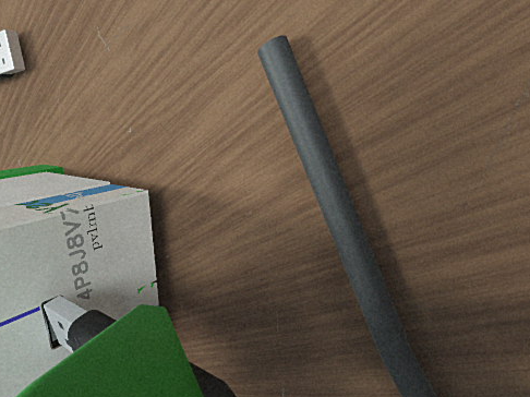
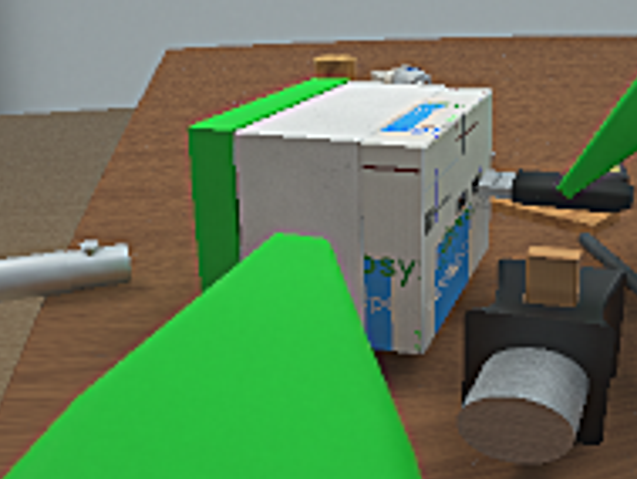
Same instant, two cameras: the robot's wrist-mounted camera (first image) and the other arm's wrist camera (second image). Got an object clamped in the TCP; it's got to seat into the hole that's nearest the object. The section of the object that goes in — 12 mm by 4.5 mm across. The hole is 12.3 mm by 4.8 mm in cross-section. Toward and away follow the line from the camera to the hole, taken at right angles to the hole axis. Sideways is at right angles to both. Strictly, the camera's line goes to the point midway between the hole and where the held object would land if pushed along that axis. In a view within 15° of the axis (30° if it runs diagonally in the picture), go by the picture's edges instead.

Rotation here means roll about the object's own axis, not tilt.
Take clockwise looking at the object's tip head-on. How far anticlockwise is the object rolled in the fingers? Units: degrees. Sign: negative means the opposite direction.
-21

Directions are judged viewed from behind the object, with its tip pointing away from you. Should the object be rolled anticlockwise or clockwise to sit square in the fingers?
Clockwise

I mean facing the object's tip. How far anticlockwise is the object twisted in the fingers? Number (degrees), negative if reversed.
-21

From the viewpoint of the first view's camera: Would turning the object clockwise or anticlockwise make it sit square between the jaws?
Clockwise
